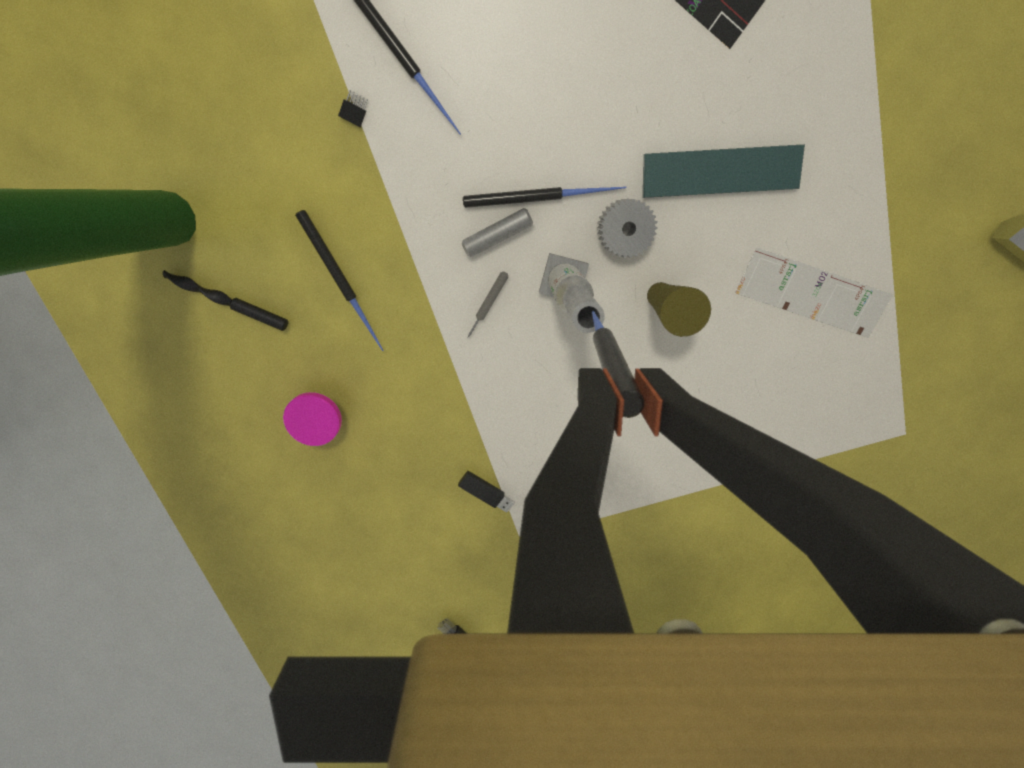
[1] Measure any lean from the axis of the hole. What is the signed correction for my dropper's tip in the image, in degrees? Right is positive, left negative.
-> -4°
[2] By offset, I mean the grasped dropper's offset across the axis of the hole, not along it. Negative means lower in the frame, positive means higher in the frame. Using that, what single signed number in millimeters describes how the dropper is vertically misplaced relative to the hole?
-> +5.0 mm
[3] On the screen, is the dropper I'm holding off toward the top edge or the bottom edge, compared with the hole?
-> top
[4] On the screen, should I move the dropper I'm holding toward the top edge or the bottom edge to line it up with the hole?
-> bottom
